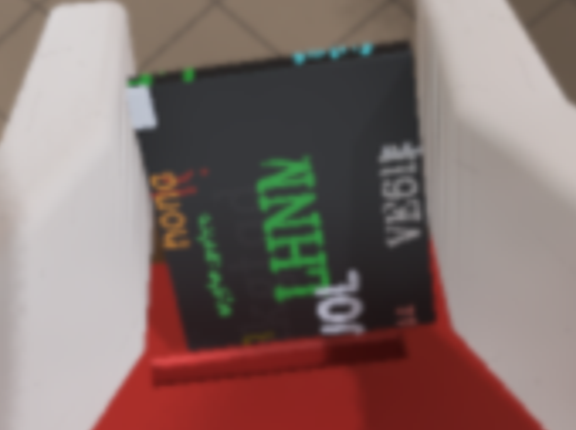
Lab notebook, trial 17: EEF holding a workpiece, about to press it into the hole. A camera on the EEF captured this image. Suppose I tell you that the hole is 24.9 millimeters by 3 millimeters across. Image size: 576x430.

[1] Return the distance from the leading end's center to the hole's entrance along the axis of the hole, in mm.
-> 4.0 mm
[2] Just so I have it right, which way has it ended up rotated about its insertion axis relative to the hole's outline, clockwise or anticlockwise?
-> Clockwise
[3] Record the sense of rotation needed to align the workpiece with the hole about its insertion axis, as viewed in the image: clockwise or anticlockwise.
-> anticlockwise
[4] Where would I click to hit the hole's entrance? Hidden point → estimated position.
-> [277, 359]
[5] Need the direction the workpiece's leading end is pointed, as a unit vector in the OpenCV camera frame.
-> [0.15, 0.82, 0.55]
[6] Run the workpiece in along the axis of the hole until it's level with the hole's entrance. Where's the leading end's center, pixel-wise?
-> [314, 360]
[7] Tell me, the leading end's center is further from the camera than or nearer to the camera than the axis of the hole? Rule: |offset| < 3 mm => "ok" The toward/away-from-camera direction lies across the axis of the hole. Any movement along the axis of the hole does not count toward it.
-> ok
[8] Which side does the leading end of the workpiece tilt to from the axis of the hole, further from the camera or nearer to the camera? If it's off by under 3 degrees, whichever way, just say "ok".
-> ok
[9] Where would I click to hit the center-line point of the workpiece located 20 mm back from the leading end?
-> [285, 173]
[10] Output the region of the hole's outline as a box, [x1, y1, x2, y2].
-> [152, 334, 405, 384]
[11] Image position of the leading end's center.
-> [311, 331]
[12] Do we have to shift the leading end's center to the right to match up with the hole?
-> no
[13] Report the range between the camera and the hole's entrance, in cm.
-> 13.3 cm
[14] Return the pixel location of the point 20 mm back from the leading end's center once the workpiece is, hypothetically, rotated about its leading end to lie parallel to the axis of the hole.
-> [294, 167]
